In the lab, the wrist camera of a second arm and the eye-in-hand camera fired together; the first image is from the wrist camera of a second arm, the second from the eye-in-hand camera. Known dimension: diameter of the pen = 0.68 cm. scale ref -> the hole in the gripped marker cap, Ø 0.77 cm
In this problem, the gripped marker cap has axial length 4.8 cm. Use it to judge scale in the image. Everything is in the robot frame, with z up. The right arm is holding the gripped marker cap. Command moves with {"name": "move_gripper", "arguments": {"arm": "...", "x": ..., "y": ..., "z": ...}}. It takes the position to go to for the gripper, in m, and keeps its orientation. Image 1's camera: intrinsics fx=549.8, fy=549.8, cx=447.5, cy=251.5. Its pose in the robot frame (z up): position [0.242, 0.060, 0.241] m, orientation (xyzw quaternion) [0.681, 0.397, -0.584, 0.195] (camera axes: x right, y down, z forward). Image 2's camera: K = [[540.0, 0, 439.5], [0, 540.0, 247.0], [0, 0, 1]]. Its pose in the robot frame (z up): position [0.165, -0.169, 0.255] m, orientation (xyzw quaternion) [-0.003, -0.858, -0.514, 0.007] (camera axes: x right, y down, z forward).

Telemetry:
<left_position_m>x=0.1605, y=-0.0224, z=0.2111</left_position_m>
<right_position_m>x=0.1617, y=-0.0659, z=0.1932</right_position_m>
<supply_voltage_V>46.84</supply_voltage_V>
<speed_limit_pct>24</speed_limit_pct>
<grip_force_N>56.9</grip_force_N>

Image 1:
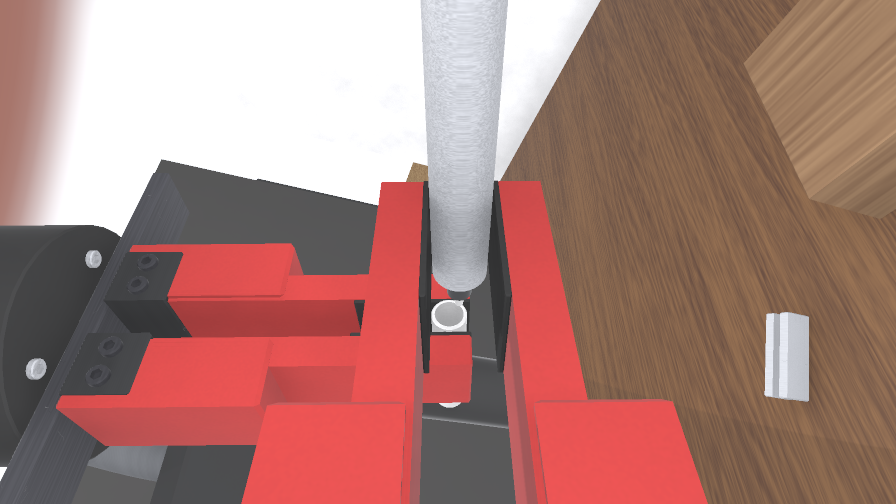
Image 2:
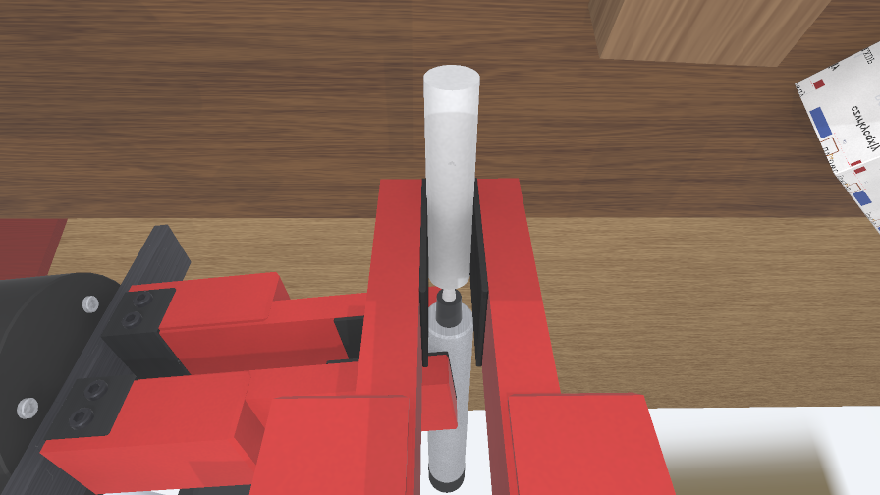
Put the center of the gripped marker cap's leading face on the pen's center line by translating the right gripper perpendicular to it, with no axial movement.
{"name": "move_gripper", "arguments": {"arm": "right", "x": 0.1615, "y": -0.0651, "z": 0.1908}}
